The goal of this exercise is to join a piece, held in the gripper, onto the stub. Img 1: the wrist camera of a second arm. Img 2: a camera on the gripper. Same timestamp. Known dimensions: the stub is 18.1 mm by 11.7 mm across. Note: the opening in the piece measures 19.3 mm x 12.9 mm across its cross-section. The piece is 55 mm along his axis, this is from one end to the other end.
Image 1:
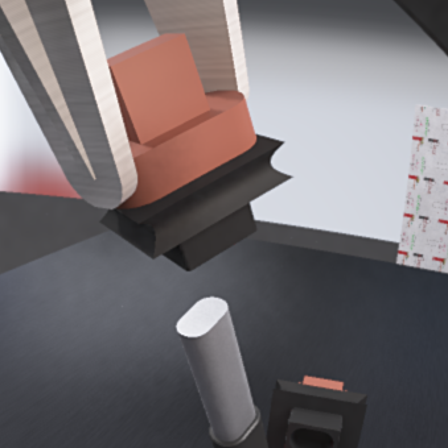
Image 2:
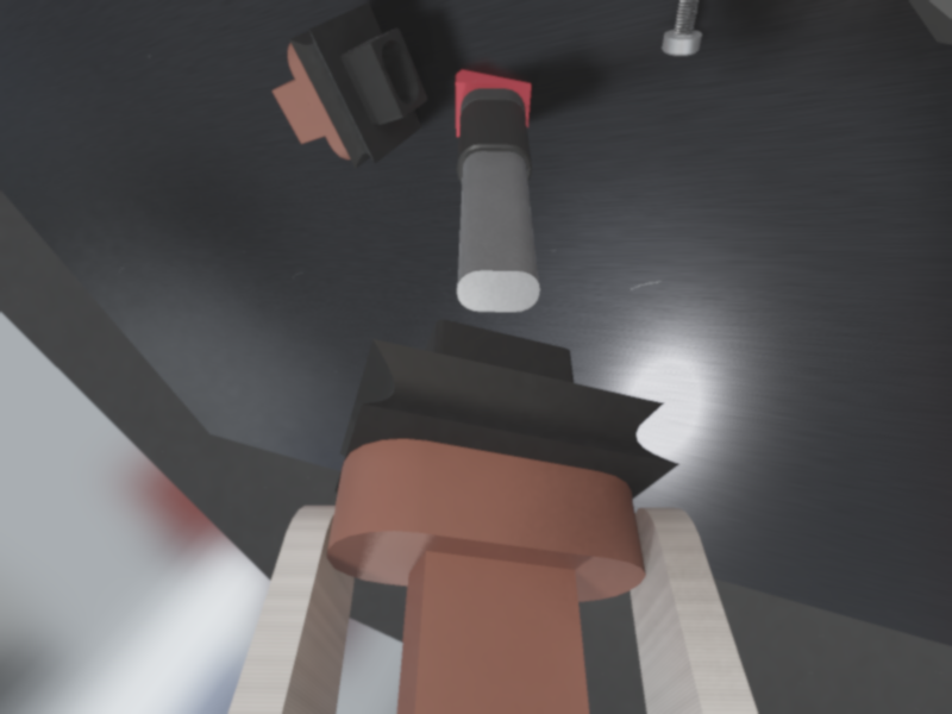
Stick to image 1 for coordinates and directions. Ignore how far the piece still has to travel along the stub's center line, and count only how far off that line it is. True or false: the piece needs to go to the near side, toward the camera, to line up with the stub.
False
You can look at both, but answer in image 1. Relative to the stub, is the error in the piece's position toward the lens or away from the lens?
Toward the lens
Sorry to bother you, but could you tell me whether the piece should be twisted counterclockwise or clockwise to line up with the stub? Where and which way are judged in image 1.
Counterclockwise
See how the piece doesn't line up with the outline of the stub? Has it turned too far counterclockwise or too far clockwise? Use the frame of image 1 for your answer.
clockwise
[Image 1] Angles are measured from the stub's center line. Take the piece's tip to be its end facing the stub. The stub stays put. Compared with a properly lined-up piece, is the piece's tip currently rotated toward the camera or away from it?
The tip is rotated 3° toward the camera.
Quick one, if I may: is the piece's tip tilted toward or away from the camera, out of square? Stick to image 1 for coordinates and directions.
Toward
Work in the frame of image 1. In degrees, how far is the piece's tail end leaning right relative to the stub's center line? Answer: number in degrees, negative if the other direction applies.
-2
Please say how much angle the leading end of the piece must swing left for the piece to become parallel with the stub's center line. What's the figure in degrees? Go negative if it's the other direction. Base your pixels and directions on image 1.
2
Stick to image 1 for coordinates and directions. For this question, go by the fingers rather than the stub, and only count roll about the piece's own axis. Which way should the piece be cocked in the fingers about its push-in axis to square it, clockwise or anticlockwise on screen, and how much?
anticlockwise, 20°
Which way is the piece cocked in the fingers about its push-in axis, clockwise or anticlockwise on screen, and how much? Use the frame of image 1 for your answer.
clockwise, 20°
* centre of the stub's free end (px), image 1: (202, 316)
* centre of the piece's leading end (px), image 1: (207, 241)
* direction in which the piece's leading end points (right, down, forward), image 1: [0.33, 0.74, 0.59]
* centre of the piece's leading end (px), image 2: (489, 363)
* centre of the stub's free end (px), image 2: (498, 292)
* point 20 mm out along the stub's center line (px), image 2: (500, 358)
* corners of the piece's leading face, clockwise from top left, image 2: (437, 316), (572, 348), (532, 402), (412, 377)
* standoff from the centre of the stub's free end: 29.1 mm
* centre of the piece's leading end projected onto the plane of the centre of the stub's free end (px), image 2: (488, 260)
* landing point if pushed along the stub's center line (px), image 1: (229, 319)
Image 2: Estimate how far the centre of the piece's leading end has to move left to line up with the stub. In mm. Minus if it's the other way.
-2.0
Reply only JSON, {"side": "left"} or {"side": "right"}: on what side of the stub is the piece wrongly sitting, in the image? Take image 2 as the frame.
{"side": "left"}
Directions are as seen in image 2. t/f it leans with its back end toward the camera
false
